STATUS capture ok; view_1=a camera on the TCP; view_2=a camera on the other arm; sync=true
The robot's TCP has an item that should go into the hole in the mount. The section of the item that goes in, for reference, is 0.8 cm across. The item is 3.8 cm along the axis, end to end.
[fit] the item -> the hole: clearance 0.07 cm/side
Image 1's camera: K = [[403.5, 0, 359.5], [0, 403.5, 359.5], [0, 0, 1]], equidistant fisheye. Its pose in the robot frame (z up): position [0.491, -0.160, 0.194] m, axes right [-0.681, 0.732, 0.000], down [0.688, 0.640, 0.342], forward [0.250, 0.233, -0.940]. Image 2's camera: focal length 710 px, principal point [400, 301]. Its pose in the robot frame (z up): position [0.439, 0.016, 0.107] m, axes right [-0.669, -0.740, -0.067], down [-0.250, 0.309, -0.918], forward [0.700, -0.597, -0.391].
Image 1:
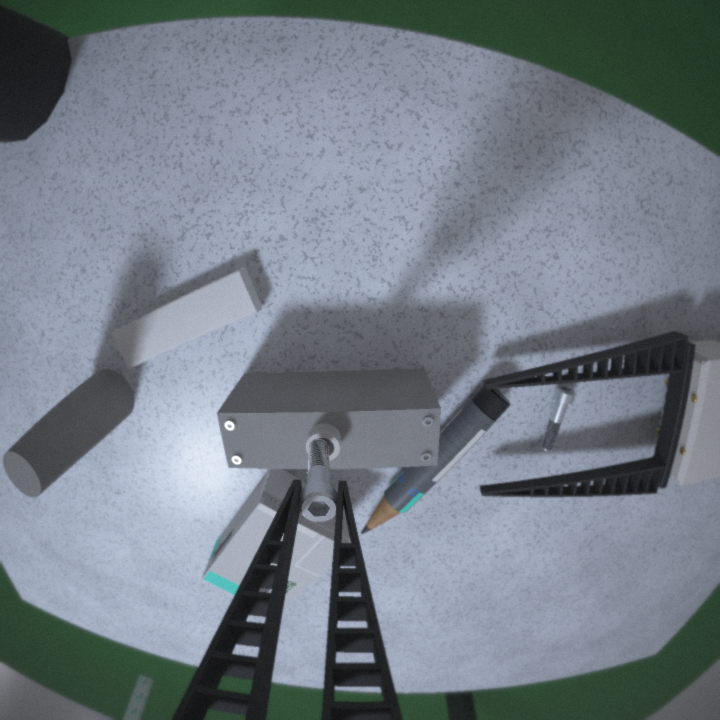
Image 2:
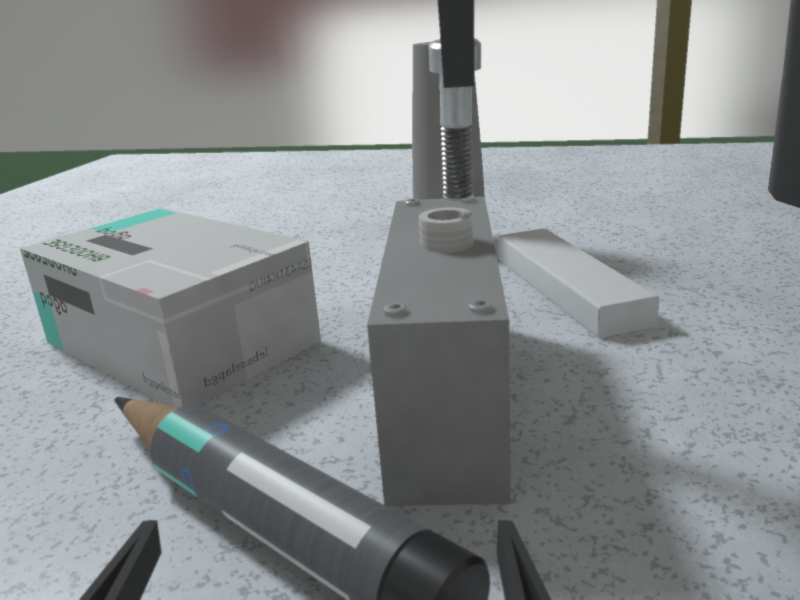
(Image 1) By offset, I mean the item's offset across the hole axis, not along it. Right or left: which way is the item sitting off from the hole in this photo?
left
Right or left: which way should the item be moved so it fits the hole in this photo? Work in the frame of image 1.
right
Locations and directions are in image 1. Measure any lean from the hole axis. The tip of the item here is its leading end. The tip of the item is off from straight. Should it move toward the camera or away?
toward
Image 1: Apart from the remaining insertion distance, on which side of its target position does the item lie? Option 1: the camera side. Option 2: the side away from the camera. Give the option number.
1
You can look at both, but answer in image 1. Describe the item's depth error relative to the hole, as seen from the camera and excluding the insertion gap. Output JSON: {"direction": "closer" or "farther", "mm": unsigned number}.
{"direction": "closer", "mm": 3}
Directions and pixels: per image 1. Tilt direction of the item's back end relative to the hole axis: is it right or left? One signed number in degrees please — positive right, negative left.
5
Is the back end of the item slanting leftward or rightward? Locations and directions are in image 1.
It slants rightward.
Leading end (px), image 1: [318, 446]
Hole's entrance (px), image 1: [322, 447]
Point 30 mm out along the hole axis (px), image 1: [315, 493]
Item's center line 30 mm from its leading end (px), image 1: [318, 492]
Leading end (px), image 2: [457, 196]
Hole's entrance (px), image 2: [445, 214]
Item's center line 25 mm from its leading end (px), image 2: [455, 98]
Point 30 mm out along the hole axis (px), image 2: [440, 96]
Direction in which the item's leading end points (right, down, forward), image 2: [0.06, 0.88, 0.47]
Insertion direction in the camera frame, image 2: [0.07, 0.92, 0.39]
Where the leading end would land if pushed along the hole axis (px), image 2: [458, 213]
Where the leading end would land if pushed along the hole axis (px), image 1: [319, 440]
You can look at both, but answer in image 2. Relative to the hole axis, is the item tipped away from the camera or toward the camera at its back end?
Toward
